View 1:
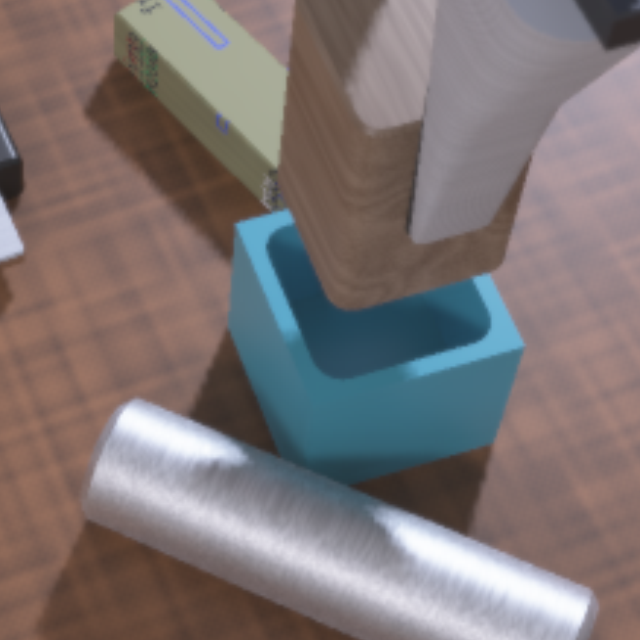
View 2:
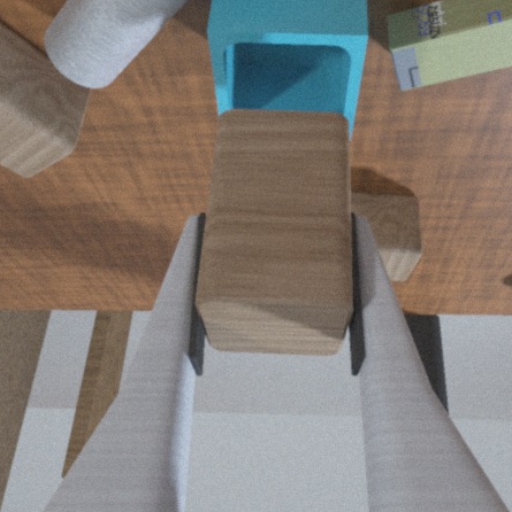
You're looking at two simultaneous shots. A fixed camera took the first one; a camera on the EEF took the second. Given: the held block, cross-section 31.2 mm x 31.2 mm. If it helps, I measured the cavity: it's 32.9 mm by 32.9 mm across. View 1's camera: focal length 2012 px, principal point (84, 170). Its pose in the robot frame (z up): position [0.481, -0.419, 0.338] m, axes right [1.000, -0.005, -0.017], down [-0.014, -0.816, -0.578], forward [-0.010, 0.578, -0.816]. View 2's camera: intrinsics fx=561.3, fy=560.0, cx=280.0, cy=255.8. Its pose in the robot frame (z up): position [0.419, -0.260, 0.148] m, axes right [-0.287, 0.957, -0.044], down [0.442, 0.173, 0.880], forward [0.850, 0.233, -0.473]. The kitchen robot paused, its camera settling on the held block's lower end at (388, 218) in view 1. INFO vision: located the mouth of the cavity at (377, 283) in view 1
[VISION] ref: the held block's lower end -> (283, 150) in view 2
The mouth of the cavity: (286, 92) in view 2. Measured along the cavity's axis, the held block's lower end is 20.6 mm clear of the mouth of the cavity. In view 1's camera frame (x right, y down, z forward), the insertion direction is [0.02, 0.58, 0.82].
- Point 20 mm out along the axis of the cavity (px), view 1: (389, 220)
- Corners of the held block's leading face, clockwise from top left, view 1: (275, 172), (435, 129), (505, 266), (338, 313)
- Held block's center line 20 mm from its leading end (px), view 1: (401, 148)
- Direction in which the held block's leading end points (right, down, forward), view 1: [0.02, 0.58, 0.82]
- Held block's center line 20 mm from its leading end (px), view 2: (280, 216)
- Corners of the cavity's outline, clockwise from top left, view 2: (221, 41), (353, 45), (341, 133), (231, 130)
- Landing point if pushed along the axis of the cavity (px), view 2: (286, 91)
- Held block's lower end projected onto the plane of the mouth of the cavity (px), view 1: (376, 283)
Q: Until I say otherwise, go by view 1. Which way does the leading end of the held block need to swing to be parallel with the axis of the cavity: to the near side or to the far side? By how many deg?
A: 0°
